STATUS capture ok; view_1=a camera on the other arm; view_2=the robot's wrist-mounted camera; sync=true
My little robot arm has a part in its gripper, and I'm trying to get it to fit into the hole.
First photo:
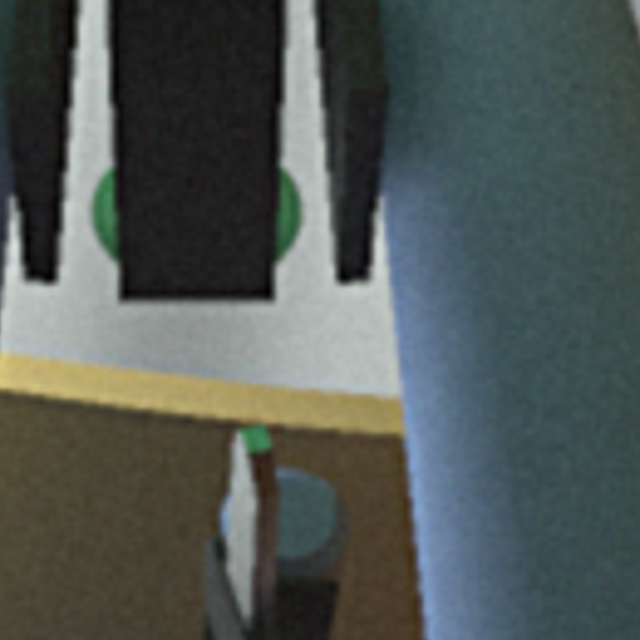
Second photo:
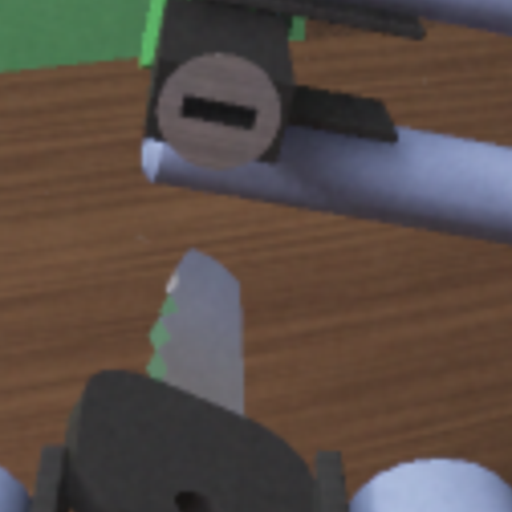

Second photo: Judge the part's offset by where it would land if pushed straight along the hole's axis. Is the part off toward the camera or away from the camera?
away from the camera

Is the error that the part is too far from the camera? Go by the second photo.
Yes

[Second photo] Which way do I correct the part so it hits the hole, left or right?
right

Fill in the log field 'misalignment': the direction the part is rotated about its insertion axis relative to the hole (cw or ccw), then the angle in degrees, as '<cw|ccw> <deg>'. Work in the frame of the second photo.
cw 14

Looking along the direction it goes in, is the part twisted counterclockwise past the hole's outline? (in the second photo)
No.
